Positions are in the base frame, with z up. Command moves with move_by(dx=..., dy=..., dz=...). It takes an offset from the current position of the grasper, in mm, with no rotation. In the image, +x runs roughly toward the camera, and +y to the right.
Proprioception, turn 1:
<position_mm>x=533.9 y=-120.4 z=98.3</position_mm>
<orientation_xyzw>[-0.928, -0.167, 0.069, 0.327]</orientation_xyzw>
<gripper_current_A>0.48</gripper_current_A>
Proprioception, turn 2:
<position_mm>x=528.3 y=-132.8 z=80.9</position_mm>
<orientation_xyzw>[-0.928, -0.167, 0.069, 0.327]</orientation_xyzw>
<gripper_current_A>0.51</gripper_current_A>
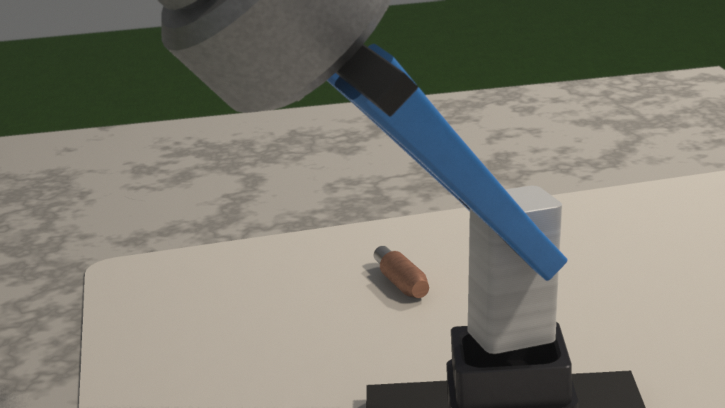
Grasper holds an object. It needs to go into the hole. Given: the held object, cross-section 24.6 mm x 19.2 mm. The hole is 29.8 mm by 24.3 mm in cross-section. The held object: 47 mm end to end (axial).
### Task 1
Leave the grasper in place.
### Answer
move_by(dx=0.0, dy=0.0, dz=0.0)

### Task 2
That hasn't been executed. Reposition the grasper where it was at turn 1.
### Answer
move_by(dx=5.6, dy=12.4, dz=17.4)

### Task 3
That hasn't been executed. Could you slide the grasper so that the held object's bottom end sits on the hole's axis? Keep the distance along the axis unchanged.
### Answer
move_by(dx=1.9, dy=-0.9, dz=0.0)
